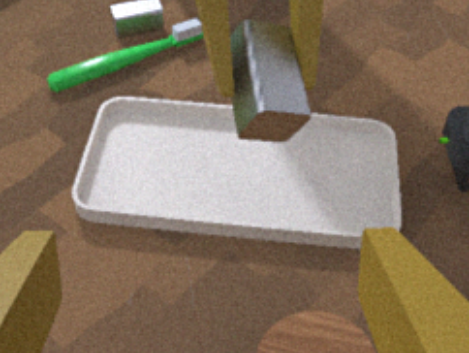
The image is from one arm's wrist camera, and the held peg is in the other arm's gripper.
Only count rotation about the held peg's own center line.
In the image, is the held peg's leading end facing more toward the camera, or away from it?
toward
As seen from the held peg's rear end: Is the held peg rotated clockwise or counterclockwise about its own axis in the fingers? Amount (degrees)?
21 degrees counterclockwise
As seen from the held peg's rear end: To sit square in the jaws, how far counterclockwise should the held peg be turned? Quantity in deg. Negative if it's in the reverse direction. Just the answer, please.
-21
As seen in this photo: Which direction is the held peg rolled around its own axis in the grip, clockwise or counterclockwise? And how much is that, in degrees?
21 degrees clockwise
